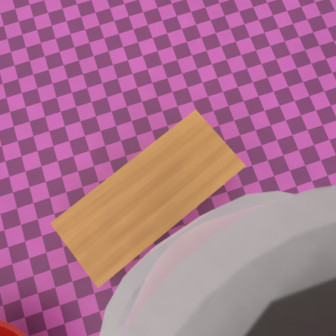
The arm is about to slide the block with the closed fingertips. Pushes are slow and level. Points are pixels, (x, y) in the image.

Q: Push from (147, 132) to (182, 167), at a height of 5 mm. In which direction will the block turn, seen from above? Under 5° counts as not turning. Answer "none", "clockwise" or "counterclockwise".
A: clockwise
